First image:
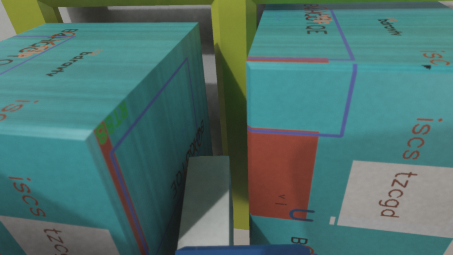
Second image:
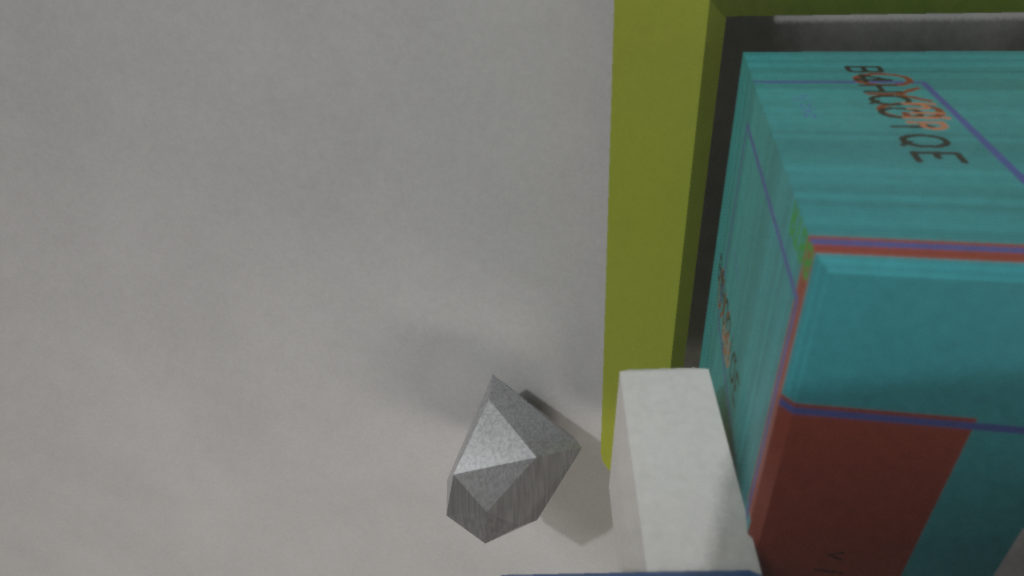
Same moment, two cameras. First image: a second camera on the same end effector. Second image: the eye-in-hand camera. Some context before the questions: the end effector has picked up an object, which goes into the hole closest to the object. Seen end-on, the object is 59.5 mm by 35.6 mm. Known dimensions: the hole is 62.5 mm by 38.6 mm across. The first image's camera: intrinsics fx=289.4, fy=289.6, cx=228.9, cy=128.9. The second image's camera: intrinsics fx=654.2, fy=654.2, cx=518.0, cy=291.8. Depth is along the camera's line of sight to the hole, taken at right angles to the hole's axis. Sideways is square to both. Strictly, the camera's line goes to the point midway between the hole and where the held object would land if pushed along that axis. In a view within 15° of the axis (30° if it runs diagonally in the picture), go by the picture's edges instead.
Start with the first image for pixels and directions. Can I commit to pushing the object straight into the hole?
Yes. It's lined up and straight, so guide it straight in.
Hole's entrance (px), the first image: (152, 125)
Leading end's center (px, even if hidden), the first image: (149, 133)
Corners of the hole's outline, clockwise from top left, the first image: (47, 8), (208, 6), (225, 206), (119, 195)
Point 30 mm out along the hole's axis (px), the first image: (93, 209)
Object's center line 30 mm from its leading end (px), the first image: (86, 223)
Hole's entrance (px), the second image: (855, 283)
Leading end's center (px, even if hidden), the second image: (859, 300)
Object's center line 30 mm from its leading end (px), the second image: (944, 504)
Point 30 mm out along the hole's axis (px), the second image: (936, 473)
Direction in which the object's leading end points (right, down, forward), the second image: [0.18, -0.57, 0.80]
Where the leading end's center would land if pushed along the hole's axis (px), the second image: (854, 288)
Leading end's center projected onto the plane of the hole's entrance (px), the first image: (152, 127)
